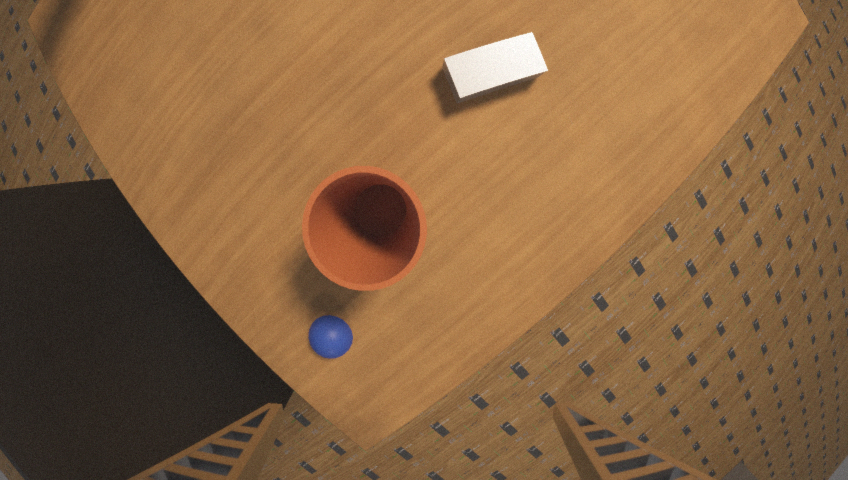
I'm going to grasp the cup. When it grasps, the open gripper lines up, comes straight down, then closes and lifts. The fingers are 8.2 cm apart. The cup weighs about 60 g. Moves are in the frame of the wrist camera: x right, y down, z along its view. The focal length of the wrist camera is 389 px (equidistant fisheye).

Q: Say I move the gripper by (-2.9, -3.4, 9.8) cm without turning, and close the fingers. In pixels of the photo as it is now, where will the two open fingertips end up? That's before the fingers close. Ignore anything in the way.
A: (292, 272) and (443, 273)

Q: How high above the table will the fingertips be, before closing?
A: 10.5 cm

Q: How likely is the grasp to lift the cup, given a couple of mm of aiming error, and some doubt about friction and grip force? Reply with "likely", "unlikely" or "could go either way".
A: unlikely
